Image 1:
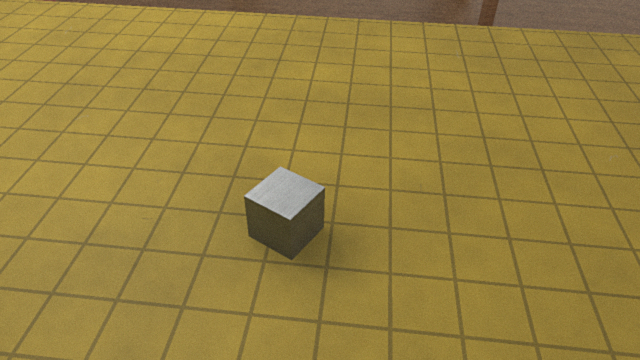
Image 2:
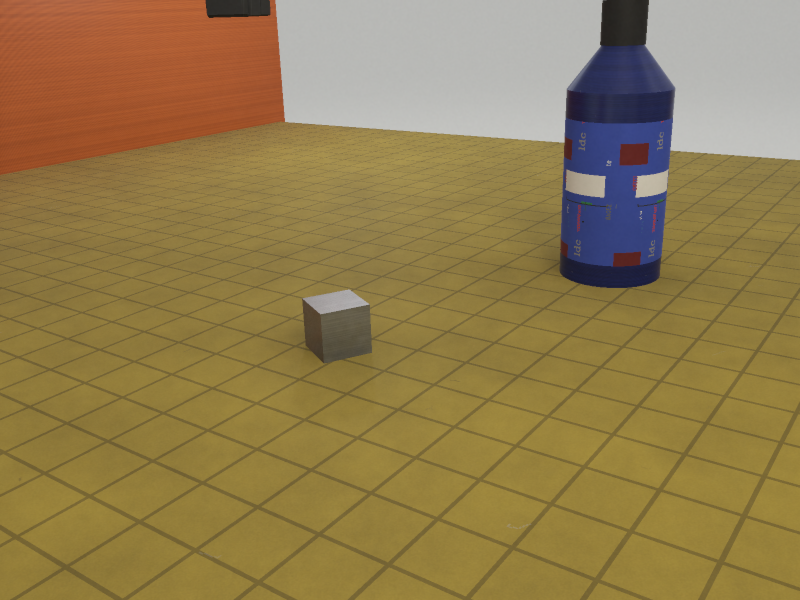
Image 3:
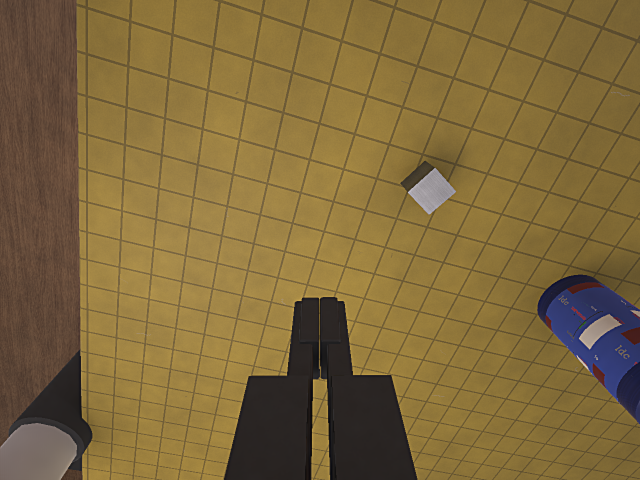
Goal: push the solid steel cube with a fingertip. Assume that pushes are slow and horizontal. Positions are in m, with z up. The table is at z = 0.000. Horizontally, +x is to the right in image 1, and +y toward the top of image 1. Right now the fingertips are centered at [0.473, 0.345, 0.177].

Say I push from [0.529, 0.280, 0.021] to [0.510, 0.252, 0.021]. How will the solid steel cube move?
It slides, and turns clockwise by about 45° (seen from above).
